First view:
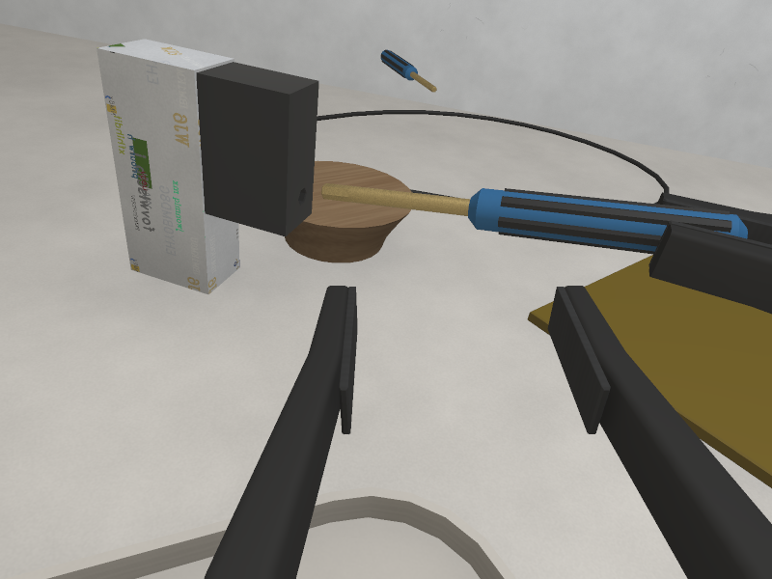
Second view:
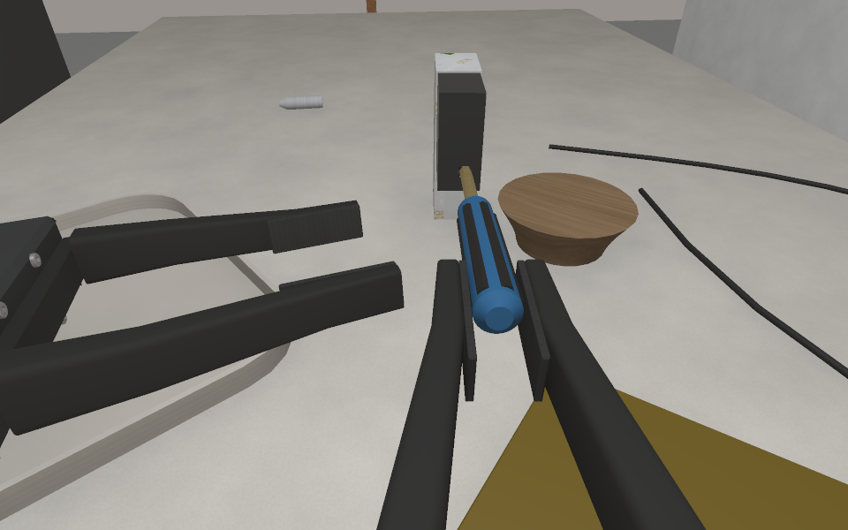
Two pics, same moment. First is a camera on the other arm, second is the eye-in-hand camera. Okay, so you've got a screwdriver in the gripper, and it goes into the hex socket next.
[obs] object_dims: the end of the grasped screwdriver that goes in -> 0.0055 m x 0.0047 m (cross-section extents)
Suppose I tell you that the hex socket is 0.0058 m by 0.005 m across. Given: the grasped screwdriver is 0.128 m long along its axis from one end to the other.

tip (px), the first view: (324, 190)
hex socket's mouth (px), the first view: (302, 196)
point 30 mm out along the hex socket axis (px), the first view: (382, 218)
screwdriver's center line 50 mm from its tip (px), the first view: (467, 207)
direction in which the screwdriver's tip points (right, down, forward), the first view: [-0.95, -0.16, 0.28]
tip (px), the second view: (465, 170)
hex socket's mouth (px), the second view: (462, 171)
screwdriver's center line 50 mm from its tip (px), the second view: (474, 208)
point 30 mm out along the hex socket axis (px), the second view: (467, 201)
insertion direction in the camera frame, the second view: [0.00, -0.57, 0.82]
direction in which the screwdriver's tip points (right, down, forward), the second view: [0.00, -0.45, 0.90]
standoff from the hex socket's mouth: 7.8 mm
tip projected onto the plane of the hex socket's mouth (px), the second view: (464, 163)
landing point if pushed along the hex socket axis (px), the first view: (303, 185)
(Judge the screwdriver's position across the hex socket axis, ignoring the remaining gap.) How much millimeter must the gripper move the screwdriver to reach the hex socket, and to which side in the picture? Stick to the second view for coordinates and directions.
1.1 mm to the left
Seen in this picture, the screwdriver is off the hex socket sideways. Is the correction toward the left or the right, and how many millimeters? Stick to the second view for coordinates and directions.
Toward the left, 1.1 mm
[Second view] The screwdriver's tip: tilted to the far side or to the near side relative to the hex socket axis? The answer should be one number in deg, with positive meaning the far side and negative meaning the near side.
+8.3
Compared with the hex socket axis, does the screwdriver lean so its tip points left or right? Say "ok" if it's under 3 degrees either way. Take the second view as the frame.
ok
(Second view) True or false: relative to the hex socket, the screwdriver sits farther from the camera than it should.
False
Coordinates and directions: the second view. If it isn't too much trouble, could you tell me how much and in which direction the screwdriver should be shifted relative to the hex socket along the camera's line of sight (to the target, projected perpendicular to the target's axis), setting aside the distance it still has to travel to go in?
3.9 mm away from the camera
